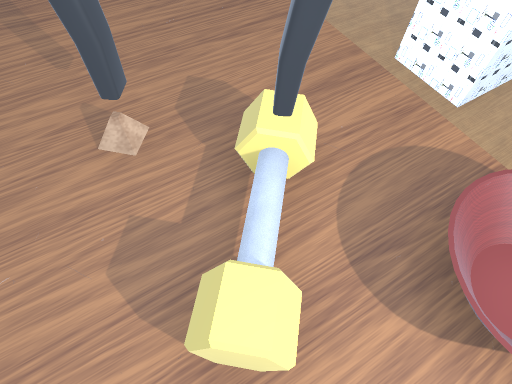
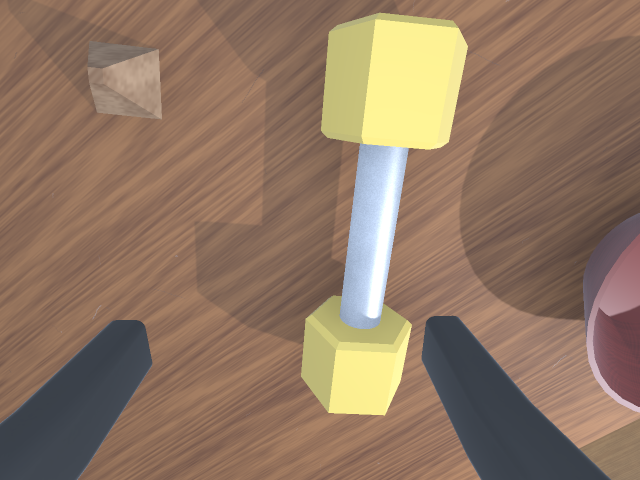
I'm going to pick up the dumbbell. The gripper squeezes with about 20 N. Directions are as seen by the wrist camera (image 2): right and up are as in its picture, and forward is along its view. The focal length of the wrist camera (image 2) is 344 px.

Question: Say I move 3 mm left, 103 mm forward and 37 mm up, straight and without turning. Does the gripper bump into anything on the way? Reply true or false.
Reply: true

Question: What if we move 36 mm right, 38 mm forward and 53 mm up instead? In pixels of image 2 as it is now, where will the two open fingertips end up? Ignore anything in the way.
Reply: (294, 174) and (487, 174)

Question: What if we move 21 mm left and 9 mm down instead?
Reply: (71, 379) and (348, 374)

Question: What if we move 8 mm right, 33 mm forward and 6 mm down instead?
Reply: (215, 333) and (418, 330)

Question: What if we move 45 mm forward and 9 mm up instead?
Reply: (206, 287) and (391, 285)
